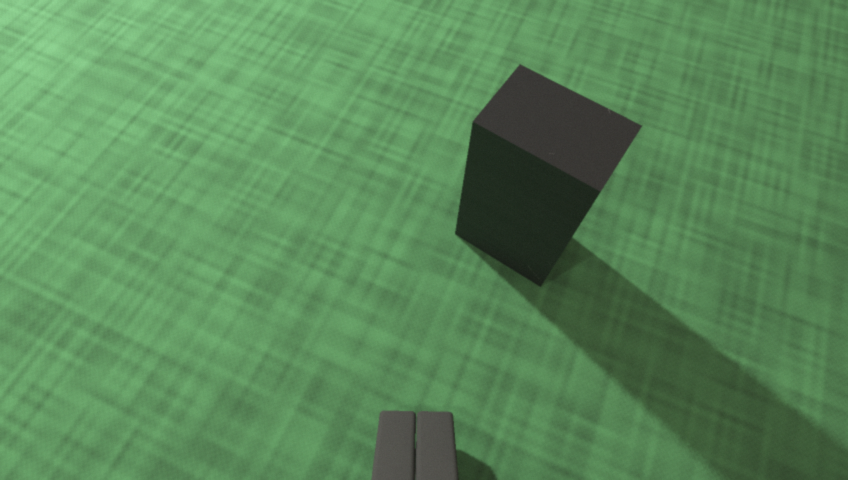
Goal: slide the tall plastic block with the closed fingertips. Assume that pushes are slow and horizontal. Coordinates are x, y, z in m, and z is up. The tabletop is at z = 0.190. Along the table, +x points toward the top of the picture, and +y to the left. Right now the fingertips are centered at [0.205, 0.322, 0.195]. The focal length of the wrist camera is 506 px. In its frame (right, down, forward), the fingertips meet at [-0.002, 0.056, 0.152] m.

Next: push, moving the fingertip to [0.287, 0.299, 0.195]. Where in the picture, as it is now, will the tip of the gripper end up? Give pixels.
[481, 192]

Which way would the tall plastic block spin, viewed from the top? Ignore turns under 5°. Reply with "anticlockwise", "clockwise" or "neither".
clockwise
